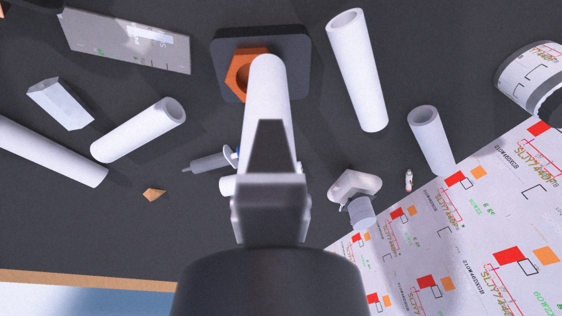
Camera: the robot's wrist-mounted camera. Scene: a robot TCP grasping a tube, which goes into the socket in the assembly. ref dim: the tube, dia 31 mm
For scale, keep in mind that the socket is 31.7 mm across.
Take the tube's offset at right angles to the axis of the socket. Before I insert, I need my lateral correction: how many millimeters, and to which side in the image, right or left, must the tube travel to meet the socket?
11.8 mm, left

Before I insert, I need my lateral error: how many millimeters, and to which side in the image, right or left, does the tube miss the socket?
11.8 mm, right

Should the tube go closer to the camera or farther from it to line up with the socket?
Farther

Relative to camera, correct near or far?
Far
